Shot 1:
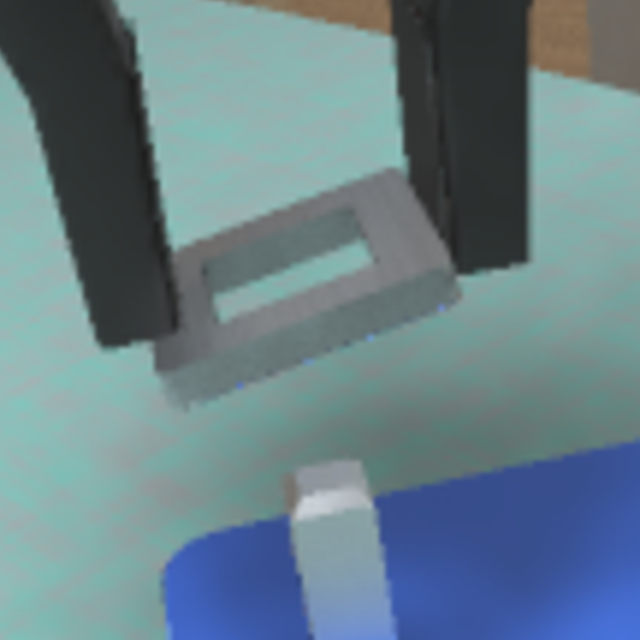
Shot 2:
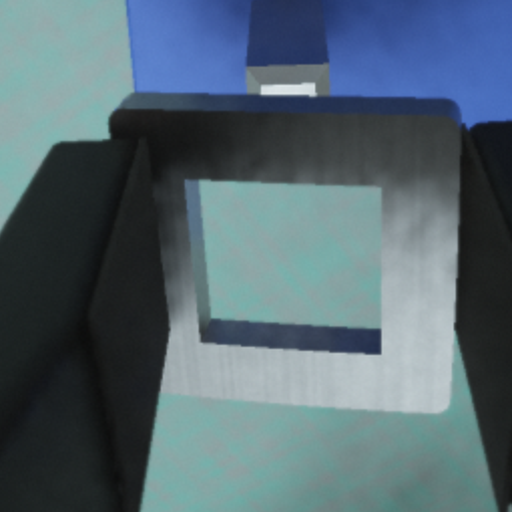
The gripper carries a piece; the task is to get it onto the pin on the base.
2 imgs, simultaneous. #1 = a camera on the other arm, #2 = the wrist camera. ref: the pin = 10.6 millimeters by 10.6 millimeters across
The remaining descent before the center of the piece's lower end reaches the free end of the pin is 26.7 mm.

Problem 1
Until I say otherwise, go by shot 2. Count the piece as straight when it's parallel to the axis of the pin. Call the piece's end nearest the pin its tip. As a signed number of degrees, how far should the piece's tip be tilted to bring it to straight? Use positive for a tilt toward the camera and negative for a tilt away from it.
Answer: +2°
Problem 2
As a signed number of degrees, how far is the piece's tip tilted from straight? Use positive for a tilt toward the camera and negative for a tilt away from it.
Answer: -2°
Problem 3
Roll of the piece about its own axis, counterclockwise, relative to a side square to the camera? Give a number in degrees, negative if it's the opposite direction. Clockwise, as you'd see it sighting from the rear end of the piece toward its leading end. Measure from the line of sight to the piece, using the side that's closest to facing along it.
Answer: 19
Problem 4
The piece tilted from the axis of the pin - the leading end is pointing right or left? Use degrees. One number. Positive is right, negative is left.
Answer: 10
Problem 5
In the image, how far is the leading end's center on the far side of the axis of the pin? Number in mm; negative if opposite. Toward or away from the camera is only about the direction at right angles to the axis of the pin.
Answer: 4
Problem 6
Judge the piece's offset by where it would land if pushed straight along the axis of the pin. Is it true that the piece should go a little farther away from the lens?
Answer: No
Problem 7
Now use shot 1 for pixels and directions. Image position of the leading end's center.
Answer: (298, 298)
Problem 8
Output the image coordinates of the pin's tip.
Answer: (323, 477)
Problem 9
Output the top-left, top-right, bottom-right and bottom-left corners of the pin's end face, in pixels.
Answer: (293, 470), (346, 458), (354, 486), (301, 497)
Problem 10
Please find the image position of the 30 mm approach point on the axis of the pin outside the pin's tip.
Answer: (288, 259)
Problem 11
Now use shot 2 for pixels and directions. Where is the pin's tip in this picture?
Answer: (289, 109)
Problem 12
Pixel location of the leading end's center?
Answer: (293, 247)
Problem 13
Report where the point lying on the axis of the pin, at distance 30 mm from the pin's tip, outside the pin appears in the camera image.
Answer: (290, 230)
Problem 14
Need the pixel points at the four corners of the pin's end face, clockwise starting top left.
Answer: (260, 85), (315, 83), (316, 133), (263, 135)
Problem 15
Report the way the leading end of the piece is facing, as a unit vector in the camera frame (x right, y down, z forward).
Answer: [0.21, -0.34, 0.92]
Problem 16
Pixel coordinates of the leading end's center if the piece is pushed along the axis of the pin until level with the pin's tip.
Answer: (291, 138)
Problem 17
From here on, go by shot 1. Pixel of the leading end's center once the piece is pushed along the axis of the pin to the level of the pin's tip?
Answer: (330, 493)
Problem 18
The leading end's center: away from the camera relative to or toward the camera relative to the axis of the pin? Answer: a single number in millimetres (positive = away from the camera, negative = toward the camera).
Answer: -4
